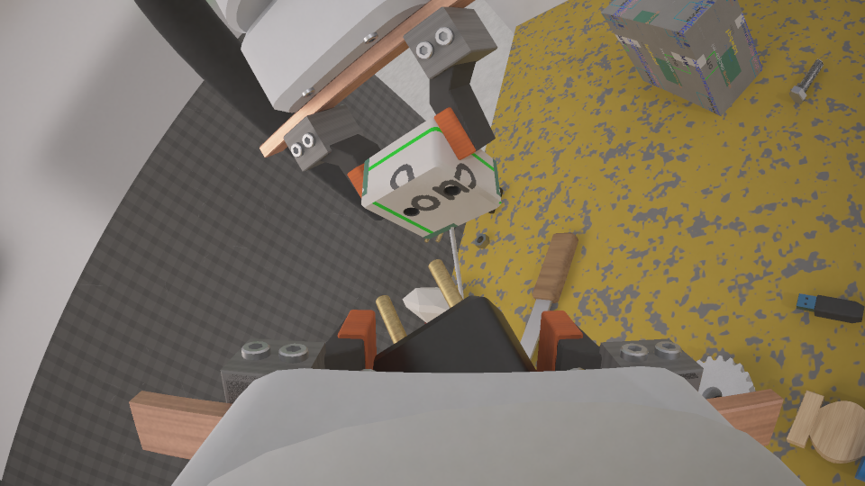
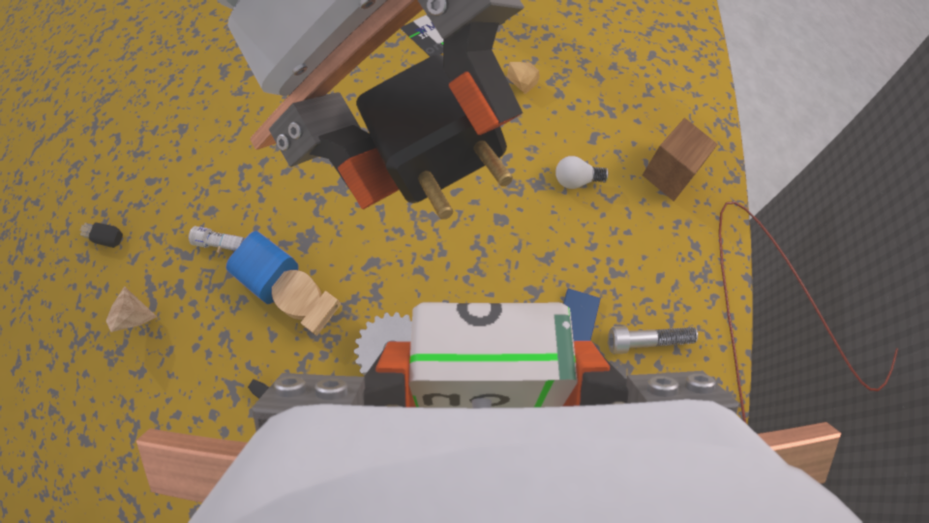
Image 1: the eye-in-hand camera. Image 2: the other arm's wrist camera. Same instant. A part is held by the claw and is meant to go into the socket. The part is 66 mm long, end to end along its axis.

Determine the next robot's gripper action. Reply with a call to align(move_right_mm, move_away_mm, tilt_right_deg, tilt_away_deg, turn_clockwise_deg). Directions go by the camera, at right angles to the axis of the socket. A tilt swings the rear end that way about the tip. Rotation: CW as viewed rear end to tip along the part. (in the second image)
align(0.6, 12.0, 23, -9, -18)
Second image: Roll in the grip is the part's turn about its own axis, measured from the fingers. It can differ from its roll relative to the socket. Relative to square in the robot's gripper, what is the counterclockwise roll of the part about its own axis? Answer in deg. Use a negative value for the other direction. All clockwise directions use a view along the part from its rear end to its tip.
27
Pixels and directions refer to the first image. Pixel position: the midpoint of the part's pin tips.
[407, 281]
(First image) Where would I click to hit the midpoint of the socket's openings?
[431, 201]
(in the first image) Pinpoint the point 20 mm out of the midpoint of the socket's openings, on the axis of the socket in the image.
[432, 253]
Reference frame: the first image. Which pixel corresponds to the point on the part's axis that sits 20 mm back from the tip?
[435, 338]
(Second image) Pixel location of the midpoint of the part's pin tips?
[476, 197]
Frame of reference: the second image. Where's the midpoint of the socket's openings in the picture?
[480, 327]
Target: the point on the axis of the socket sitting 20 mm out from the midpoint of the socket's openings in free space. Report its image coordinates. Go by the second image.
[479, 262]
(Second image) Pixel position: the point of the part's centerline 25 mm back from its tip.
[444, 149]
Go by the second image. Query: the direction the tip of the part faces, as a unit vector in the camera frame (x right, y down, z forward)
[0.38, 0.68, -0.63]
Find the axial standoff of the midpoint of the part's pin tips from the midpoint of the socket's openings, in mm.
33.6
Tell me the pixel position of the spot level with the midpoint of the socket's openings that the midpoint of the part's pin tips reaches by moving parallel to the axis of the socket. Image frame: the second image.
[478, 306]
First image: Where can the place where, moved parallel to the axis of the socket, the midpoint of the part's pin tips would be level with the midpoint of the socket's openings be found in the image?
[408, 186]
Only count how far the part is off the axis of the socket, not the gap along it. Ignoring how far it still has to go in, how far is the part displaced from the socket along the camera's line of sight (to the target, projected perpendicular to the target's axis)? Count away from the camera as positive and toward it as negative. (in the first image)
-9.4 mm
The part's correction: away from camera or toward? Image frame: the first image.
Away from the camera.
